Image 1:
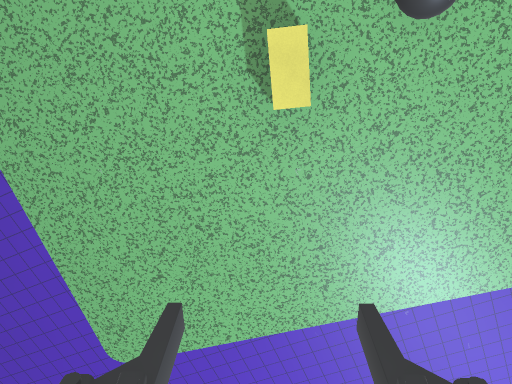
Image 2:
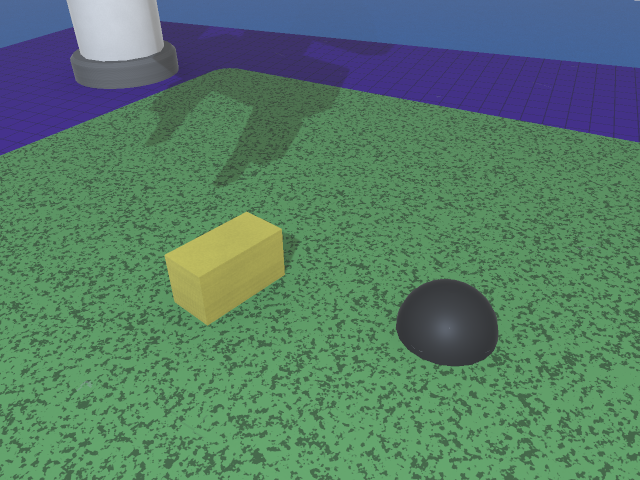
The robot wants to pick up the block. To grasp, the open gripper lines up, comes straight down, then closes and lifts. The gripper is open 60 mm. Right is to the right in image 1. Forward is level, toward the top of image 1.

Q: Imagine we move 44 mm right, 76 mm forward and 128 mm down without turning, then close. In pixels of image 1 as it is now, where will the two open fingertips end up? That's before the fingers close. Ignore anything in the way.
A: [293, 70] and [393, 68]

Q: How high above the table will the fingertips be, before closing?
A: 7 mm

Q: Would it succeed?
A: No
